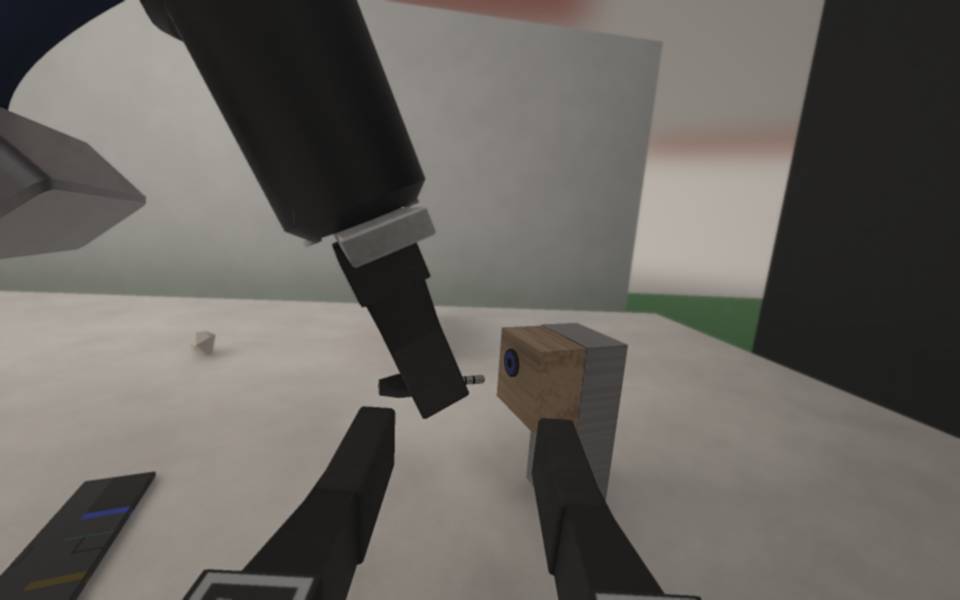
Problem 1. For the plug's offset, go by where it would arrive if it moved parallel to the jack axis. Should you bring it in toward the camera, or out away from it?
In toward the camera
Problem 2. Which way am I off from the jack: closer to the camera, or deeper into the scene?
Deeper into the scene.
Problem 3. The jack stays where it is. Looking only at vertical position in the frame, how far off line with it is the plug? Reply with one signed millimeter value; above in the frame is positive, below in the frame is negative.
-5.4 mm
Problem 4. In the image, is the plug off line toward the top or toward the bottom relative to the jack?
Toward the bottom
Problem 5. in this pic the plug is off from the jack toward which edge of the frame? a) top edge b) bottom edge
b
